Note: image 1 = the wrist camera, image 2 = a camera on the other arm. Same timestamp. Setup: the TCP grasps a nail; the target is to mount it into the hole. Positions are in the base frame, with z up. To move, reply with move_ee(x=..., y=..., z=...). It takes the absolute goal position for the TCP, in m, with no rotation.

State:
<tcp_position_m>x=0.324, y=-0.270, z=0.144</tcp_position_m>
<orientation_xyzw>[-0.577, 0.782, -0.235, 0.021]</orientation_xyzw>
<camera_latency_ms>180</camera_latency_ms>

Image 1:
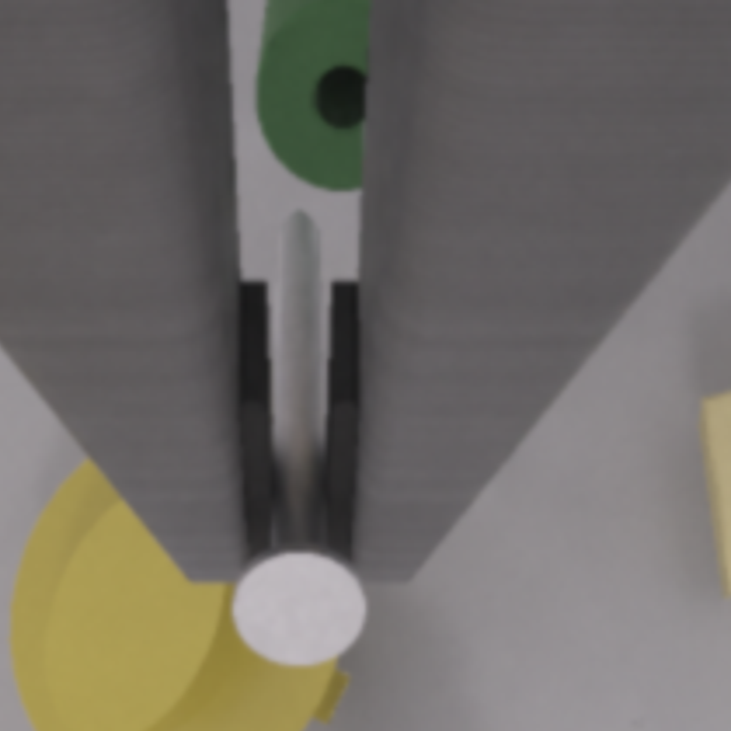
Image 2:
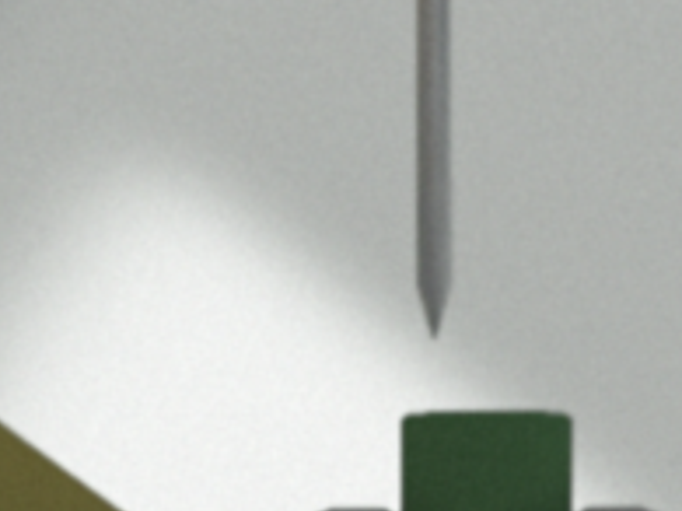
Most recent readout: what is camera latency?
180 ms
